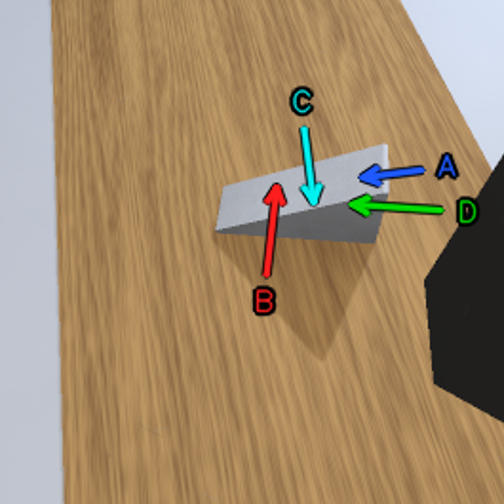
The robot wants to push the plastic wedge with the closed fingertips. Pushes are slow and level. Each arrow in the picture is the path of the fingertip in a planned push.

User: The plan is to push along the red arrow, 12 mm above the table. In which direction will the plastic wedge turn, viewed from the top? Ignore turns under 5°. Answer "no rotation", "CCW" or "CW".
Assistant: CW
